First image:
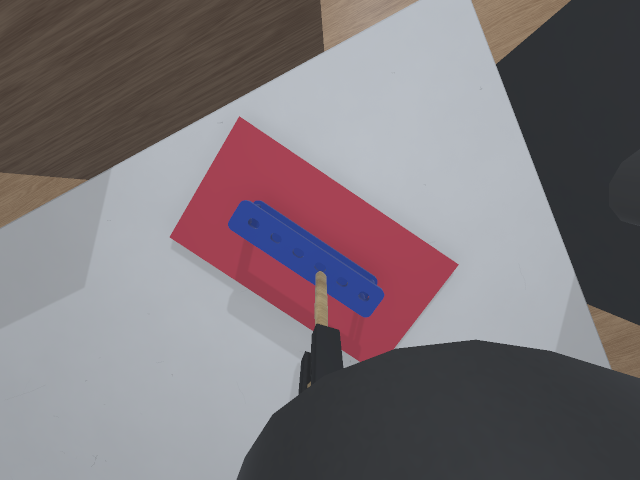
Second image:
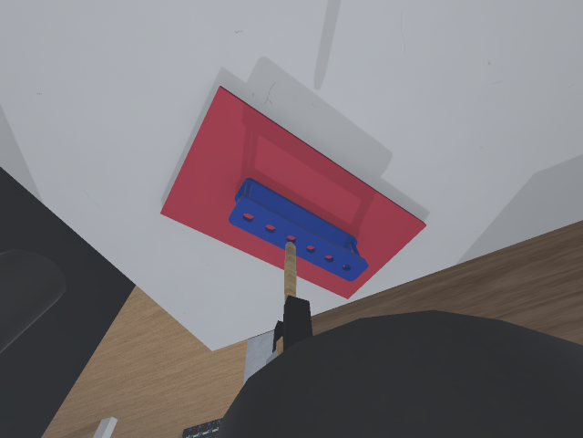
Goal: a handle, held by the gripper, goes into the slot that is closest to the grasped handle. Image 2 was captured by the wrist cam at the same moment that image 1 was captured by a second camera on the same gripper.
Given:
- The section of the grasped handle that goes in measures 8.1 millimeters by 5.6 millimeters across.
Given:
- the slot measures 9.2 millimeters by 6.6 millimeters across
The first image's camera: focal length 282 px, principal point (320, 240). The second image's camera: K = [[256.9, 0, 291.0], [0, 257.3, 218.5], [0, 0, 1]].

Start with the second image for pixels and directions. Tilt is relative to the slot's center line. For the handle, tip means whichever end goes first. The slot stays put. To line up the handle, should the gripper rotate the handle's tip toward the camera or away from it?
Rotate the tip 12° toward the camera.
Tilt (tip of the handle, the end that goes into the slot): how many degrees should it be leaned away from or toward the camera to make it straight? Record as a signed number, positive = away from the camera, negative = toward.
-12°
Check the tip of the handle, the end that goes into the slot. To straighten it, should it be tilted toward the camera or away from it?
Toward the camera
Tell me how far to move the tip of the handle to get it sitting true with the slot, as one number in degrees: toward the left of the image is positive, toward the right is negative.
2°
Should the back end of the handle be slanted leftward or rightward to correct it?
It should be slanted rightward.
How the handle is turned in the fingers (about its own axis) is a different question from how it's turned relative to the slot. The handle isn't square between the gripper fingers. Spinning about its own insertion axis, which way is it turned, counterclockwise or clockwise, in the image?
clockwise
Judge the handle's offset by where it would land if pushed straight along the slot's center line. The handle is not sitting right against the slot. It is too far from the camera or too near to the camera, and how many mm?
Too near to the camera, by 2.4 mm.
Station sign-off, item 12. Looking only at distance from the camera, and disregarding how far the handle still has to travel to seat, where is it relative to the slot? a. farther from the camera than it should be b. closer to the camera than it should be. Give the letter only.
b
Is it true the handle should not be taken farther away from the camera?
No
